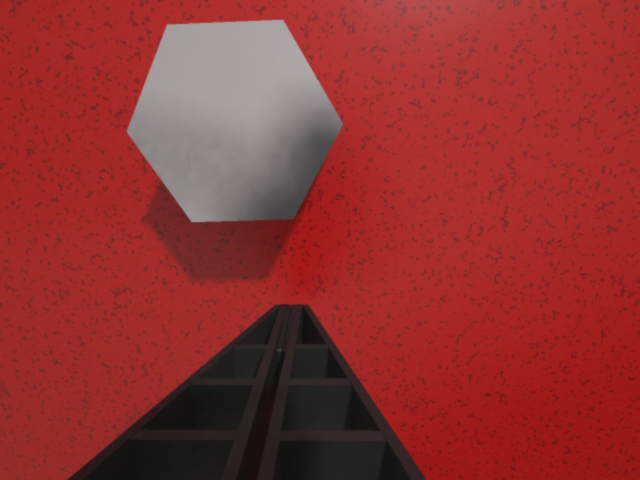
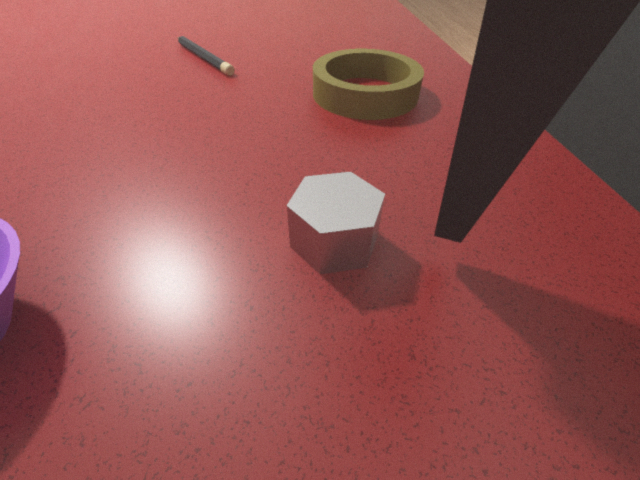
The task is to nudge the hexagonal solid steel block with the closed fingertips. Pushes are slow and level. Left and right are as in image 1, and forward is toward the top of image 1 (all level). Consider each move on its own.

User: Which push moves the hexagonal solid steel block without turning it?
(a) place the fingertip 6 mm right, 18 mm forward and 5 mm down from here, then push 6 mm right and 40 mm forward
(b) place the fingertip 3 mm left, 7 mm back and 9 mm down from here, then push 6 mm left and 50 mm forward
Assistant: (b)

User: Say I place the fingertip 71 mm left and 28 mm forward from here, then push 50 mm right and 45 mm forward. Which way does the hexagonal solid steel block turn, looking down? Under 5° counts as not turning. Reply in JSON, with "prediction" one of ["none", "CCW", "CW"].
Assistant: {"prediction": "CW"}

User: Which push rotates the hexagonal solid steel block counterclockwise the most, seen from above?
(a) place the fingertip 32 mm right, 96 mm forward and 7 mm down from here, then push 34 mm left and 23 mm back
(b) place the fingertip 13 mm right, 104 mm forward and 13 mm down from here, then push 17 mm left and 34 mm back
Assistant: (a)
